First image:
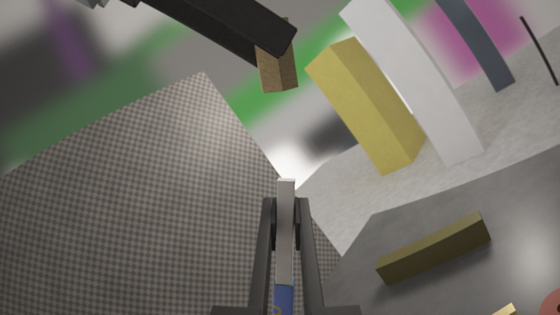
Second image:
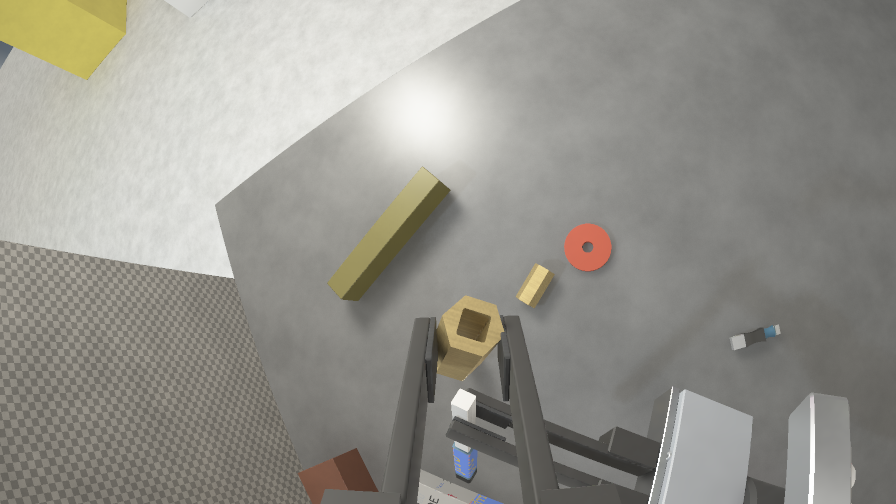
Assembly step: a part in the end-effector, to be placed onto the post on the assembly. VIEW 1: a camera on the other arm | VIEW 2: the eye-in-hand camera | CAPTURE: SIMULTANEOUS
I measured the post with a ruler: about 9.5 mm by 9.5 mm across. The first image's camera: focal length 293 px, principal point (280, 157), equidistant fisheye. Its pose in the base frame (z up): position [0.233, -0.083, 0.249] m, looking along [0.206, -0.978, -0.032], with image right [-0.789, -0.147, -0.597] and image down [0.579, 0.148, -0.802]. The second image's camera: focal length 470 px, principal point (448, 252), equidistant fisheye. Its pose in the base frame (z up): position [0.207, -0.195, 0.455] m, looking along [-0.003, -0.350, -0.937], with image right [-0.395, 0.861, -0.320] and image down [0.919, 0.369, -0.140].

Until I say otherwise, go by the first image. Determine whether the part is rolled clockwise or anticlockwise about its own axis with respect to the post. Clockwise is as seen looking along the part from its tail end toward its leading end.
anticlockwise

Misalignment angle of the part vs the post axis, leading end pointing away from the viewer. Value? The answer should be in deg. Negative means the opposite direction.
16

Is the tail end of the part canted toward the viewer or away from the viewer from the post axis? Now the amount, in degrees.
16° toward
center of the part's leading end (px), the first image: (279, 88)
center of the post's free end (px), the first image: (286, 179)
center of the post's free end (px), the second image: (463, 399)
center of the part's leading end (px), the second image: (455, 355)
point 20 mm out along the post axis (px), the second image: (462, 381)
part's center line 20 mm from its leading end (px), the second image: (464, 341)
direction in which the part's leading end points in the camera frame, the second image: [-0.15, 0.47, 0.87]
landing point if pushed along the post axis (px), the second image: (458, 406)
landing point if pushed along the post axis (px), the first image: (278, 178)

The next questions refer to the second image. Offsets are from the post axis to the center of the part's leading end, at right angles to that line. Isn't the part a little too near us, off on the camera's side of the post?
Yes

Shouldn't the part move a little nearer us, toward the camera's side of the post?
No
